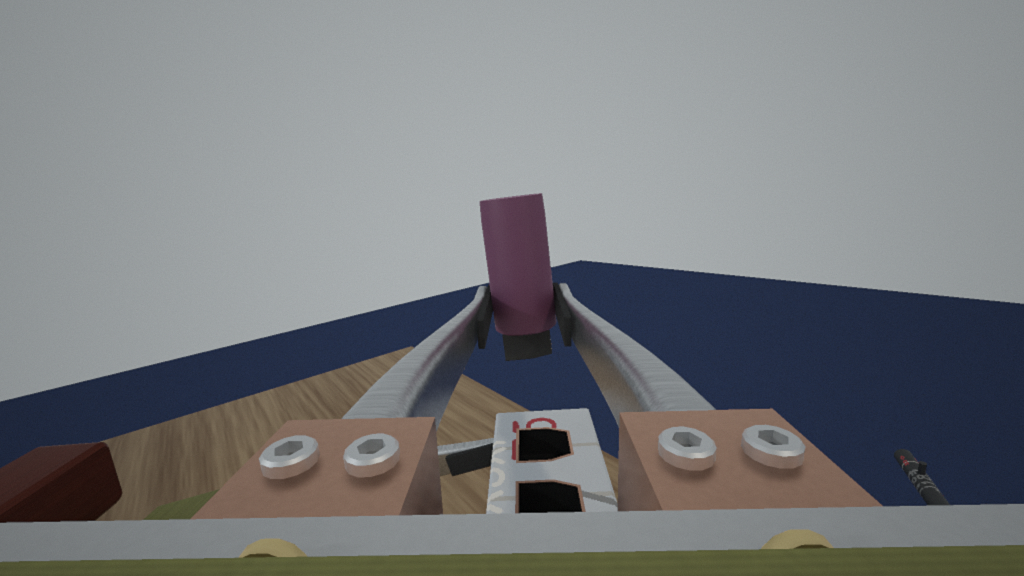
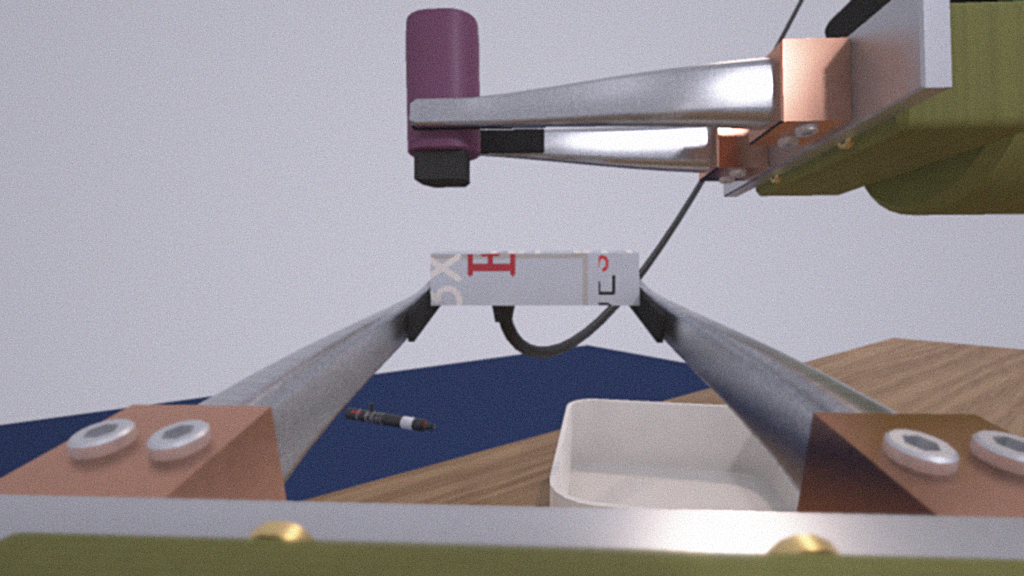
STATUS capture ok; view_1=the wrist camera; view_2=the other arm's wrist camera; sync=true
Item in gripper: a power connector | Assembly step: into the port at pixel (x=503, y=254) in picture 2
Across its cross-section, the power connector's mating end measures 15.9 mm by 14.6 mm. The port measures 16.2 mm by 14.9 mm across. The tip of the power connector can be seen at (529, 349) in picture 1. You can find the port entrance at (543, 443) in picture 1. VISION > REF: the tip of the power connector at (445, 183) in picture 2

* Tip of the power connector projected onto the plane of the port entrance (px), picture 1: (533, 412)
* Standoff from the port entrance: 22.6 mm
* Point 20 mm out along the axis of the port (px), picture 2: (503, 192)
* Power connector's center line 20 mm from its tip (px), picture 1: (522, 290)
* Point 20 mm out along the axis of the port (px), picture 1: (540, 381)
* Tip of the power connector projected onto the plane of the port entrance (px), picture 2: (445, 254)
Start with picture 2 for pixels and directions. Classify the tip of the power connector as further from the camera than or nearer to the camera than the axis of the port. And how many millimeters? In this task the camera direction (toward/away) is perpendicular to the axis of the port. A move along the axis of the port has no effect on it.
Nearer, 0.1 mm
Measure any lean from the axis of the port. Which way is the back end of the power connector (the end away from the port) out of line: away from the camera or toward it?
Toward it
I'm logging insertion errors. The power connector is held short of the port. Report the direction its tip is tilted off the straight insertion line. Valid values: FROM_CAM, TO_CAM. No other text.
FROM_CAM
